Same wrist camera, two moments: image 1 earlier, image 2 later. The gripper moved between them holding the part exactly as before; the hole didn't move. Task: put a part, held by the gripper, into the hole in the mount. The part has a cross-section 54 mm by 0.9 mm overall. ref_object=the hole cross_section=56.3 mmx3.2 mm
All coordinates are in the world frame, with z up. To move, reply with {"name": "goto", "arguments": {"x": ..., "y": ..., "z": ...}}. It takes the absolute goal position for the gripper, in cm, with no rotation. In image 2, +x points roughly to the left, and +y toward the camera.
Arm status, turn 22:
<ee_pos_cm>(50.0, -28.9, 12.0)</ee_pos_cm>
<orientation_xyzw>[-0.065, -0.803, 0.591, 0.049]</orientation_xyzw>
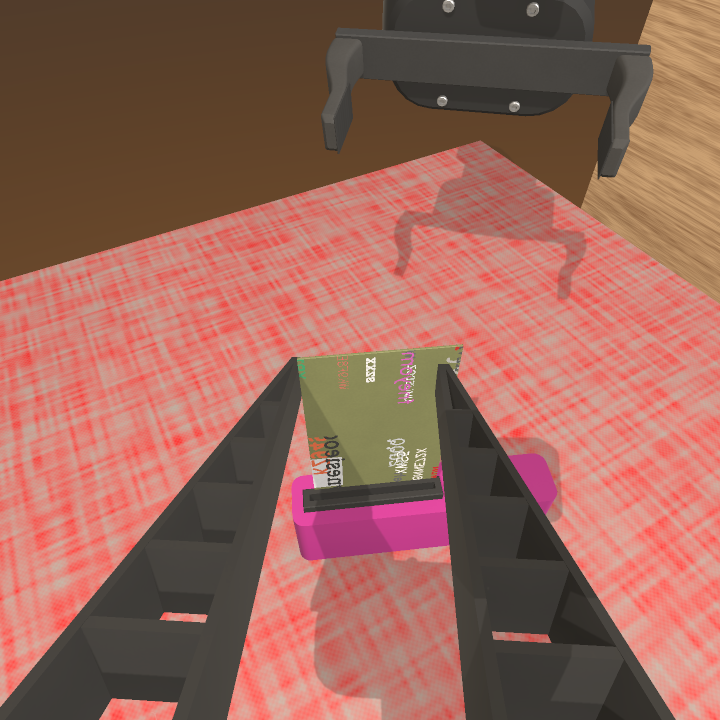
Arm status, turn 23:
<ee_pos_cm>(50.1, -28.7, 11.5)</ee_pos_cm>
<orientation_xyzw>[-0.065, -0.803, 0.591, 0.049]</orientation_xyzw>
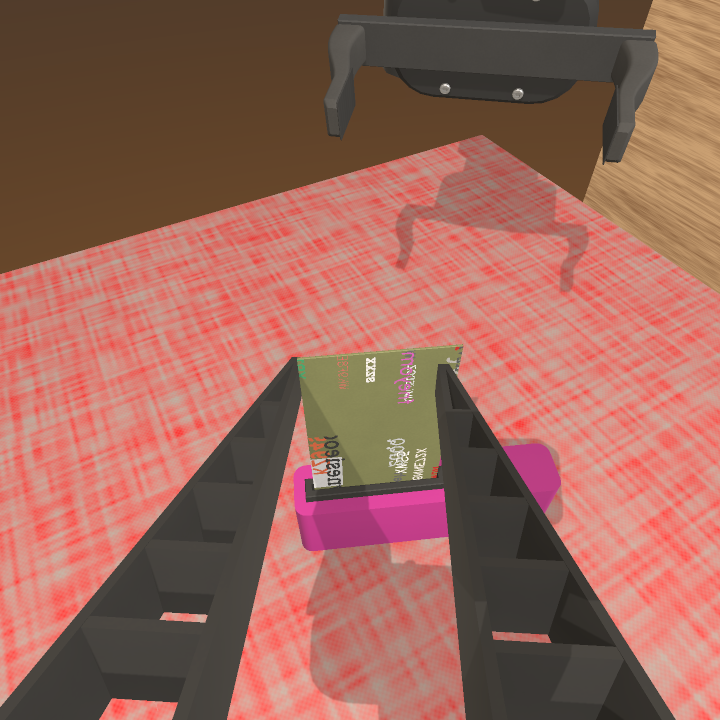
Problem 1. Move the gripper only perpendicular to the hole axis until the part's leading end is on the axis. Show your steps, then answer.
Now at (50.1, -28.7, 11.5)
Move by (0.0, -0.1, 0.0)
x: 50.1 + 0.0 = 50.1
y: -28.7 - 0.1 = -28.8
z: 11.5 + 0.0 = 11.5
So: {"name": "goto", "arguments": {"x": 50.1, "y": -28.8, "z": 11.5}}

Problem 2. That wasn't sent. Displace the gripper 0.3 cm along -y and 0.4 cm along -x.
{"name": "goto", "arguments": {"x": 49.7, "y": -29.0, "z": 11.5}}
